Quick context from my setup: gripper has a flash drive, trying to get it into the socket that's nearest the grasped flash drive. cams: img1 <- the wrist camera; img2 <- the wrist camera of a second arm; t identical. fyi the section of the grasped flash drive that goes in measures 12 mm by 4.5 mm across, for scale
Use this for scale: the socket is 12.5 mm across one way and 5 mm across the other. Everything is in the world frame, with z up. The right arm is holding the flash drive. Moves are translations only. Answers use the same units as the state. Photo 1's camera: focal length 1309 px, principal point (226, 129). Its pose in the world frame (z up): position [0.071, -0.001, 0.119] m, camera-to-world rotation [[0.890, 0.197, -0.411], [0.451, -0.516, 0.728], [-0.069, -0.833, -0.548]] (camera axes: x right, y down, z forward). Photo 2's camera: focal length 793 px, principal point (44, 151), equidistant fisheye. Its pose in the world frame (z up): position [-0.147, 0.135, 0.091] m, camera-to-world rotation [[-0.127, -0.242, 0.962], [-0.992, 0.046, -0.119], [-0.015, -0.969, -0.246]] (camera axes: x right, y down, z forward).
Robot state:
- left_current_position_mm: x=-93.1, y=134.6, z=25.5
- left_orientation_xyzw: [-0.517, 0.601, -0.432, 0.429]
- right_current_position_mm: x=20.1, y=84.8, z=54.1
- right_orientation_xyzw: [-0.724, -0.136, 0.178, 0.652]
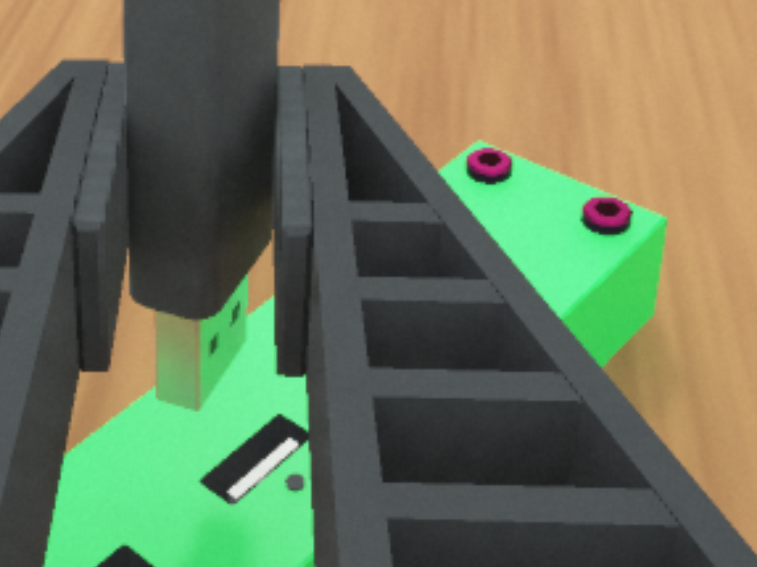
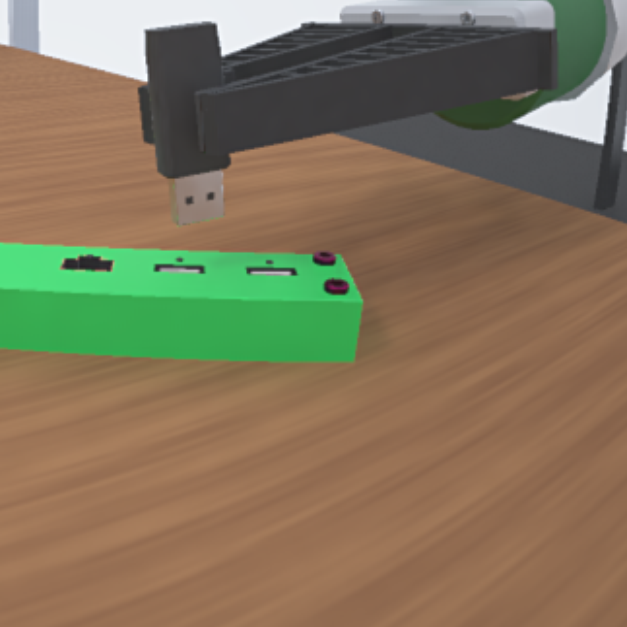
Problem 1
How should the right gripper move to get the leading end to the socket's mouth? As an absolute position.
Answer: x=23.7, y=87.8, z=40.3
